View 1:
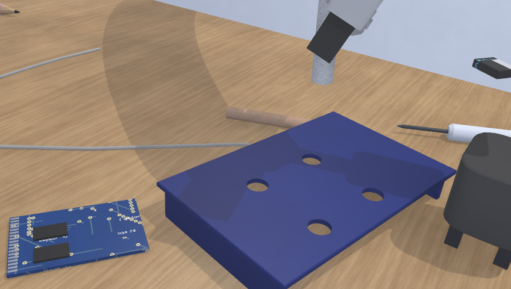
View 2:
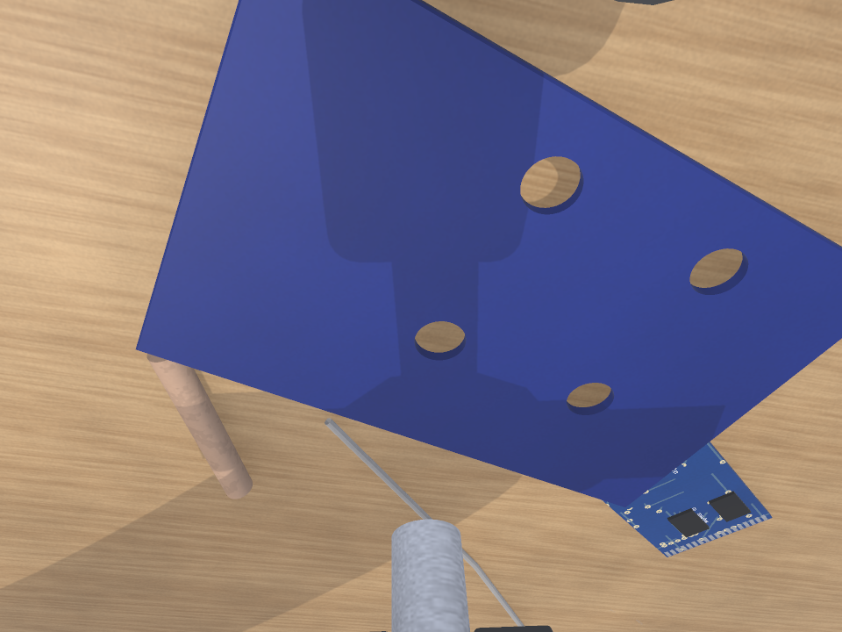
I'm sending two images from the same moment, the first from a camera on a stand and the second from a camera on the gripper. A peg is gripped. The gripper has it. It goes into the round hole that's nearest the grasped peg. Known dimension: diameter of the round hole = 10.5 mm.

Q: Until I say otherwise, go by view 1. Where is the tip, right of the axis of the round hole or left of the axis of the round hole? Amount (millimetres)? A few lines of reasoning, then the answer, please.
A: Tip at [322, 80], round hole at [311, 159]
Gap along the axis ≈ 41.8 mm
Pushed straight in, it lands at [310, 154]
Its miss has a component of 1.7 px left
Scale that way ≈ 1.95 px/mm
Offset = 1.7 / 1.95 = 0.9 mm
Answer: left, 0.9 mm
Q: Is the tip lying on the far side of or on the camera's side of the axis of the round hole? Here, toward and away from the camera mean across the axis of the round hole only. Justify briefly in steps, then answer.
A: View 1: tip at [322, 80], round hole at [311, 159]
View 2: tip at [426, 537], round hole at [440, 341]
Let g be the gap along the axis, d the offset away from view 1's camera, and s the offset to the right in view 1
s ≈ -0.9 mm
In view 1 it looks 38.0 mm out along the axis: 0.86 g + 0.52 d = 38.0
In view 2 it looks -4.3 mm across the axis (right is positive): -1.0 d - 0.08 s = -4.3
Solving: g = 41.5 mm, d = 4.4 mm
Answer: far side
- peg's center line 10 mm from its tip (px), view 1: [324, 60]
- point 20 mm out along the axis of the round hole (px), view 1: [317, 124]
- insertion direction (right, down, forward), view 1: [-0.07, 0.86, 0.50]
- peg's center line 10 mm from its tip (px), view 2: [429, 608]
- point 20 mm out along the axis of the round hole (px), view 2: [446, 416]
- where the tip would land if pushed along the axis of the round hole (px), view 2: [419, 347]
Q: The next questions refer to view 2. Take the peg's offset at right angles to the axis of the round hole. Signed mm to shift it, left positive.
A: -4.2 mm
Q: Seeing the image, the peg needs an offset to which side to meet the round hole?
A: The right
